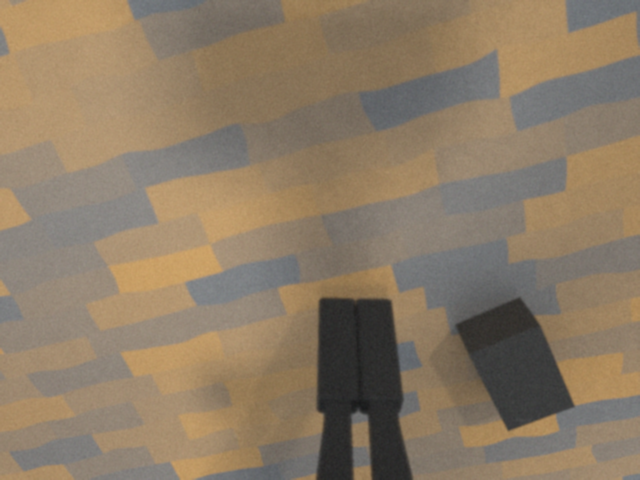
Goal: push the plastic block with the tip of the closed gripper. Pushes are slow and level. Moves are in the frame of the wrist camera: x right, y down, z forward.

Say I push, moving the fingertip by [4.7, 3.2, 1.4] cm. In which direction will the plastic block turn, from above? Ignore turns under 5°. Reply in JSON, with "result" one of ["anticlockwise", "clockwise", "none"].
{"result": "anticlockwise"}
